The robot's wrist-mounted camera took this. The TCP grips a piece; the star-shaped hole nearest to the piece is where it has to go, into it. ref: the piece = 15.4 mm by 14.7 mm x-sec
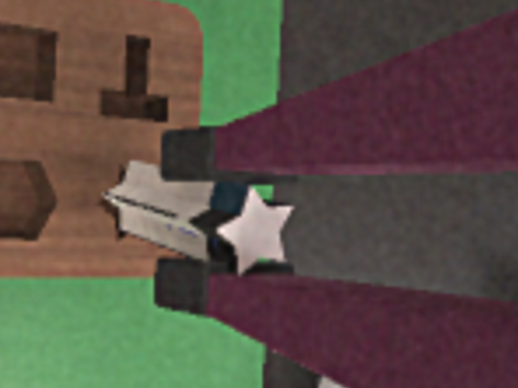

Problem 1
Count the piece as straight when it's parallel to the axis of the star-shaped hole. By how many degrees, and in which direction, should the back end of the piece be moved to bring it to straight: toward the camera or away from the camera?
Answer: 7°, away from the camera
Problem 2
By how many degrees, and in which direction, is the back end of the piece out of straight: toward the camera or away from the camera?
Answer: 7°, toward the camera
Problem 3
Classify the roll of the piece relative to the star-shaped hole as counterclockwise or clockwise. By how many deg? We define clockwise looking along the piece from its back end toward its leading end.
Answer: 0 deg
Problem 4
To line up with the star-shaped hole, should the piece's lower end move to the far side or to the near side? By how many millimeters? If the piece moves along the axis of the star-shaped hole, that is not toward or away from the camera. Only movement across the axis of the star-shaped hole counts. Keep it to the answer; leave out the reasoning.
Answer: 2 mm to the far side
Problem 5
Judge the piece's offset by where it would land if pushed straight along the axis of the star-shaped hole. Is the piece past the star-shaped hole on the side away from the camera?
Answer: No
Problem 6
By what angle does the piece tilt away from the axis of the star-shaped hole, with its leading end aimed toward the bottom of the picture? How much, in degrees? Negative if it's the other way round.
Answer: -8
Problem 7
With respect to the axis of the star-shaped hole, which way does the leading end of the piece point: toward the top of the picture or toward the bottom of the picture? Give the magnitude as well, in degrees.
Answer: 8 deg up
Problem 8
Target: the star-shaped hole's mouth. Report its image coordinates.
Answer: (130, 204)
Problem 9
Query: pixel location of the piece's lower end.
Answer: (136, 196)
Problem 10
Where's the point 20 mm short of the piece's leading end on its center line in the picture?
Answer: (186, 211)
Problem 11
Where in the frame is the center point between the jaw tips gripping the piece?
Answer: (200, 220)
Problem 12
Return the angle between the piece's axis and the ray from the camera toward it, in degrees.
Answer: 30
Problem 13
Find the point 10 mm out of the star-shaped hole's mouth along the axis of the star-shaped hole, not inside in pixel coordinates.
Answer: (158, 205)
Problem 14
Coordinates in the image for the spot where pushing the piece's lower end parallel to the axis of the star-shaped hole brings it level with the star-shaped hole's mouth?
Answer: (122, 196)
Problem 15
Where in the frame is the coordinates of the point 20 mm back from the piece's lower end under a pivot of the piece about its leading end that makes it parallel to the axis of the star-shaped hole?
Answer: (197, 197)
